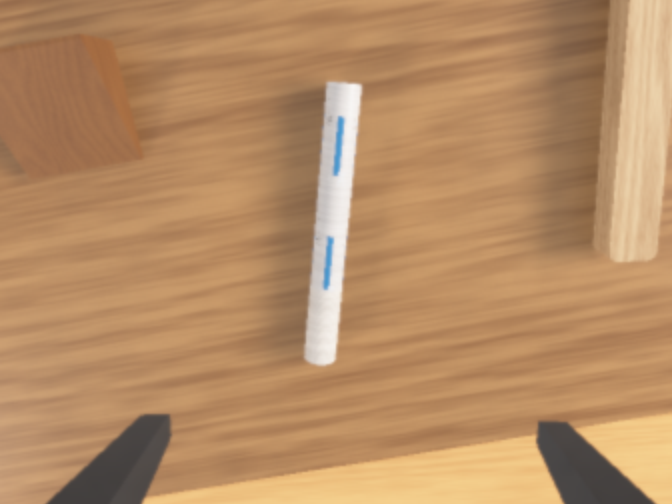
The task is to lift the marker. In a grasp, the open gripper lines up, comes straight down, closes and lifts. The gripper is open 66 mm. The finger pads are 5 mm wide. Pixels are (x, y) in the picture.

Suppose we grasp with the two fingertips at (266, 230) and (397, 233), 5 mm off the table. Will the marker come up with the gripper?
Yes
